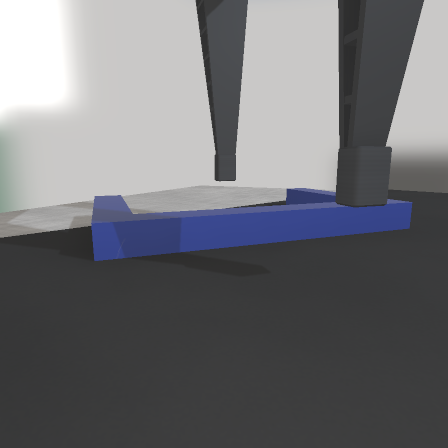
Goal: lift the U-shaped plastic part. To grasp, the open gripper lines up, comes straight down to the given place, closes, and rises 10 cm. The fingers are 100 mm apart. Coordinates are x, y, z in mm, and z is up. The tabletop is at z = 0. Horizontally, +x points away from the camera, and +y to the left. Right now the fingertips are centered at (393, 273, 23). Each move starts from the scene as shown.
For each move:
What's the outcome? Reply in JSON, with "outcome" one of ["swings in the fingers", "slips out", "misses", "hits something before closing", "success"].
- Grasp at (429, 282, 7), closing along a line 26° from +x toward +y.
{"outcome": "success"}
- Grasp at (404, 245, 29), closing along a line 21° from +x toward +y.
{"outcome": "misses"}
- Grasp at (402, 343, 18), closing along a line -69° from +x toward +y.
{"outcome": "misses"}
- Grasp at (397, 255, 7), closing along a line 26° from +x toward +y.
{"outcome": "success"}
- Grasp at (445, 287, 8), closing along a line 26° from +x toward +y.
{"outcome": "hits something before closing"}
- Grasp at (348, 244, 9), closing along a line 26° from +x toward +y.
{"outcome": "hits something before closing"}
